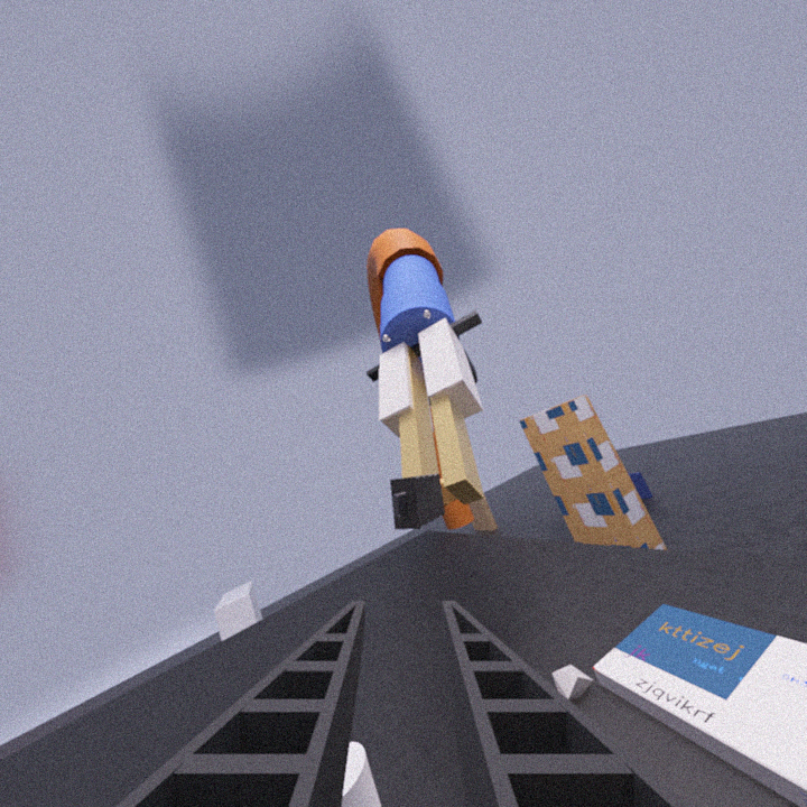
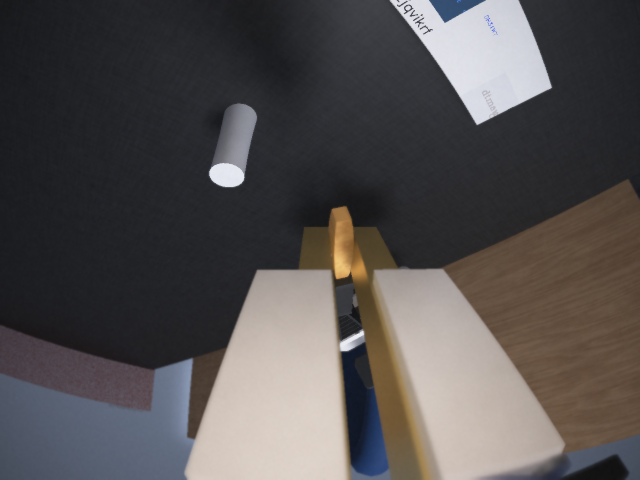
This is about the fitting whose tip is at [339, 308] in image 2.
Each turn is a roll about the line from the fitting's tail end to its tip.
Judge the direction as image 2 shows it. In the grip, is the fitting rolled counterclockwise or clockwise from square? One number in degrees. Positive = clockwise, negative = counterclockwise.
-13

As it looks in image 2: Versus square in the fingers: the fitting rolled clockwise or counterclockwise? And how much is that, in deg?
13 degrees counterclockwise

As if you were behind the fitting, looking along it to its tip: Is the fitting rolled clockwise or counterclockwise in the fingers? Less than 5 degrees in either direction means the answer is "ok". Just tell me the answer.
counterclockwise

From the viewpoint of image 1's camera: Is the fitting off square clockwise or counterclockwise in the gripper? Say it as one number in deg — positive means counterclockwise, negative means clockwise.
-13
